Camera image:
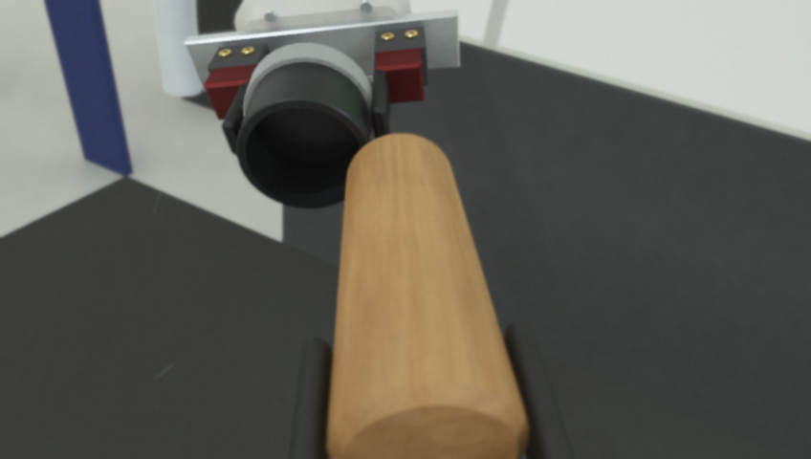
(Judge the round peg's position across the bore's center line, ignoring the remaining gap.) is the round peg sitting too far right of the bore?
yes
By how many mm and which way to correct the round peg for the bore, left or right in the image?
24.9 mm left
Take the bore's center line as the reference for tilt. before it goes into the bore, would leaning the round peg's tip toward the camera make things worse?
no
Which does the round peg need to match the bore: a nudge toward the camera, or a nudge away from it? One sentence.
It needs a nudge toward the camera.
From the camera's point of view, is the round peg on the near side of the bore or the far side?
The far side.
